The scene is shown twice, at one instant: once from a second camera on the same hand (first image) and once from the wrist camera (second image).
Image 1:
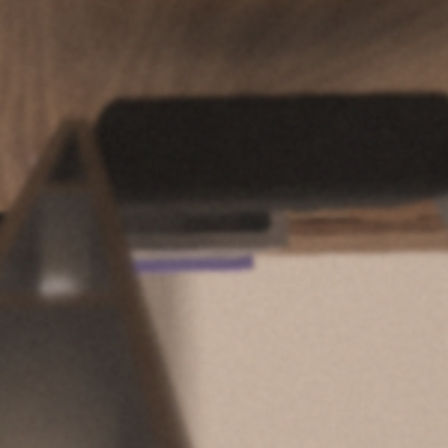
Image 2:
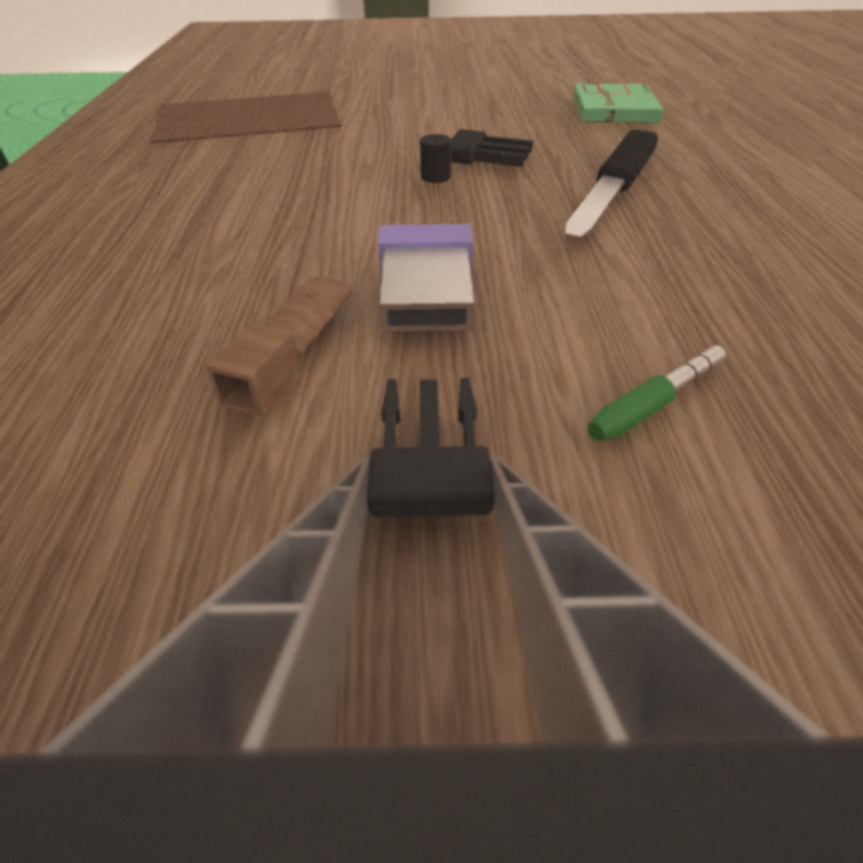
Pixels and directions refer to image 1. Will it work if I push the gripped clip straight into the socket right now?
Yes. It's lined up and straight, so push it straight in.
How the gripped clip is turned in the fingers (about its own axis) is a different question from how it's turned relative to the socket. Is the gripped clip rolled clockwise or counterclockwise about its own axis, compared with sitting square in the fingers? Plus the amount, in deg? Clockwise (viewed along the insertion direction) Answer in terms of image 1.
0°
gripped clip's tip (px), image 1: (206, 189)
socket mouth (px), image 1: (171, 210)
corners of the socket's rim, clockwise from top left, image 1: (72, 188), (269, 184), (271, 232), (73, 236)
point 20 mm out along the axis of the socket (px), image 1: (190, 199)
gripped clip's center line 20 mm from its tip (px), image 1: (234, 173)
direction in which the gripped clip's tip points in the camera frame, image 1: [0.00, 0.13, 0.99]
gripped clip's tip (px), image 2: (428, 385)
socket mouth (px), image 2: (426, 317)
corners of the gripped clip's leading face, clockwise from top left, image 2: (387, 378), (469, 377), (468, 392), (388, 394)
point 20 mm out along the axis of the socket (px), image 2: (427, 353)
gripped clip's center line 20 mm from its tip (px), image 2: (429, 433)
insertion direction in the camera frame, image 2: [-0.02, -0.71, 0.70]
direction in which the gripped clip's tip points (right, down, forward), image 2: [-0.02, -0.71, 0.70]
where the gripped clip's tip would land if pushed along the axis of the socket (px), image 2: (427, 317)
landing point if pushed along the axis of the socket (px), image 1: (170, 210)
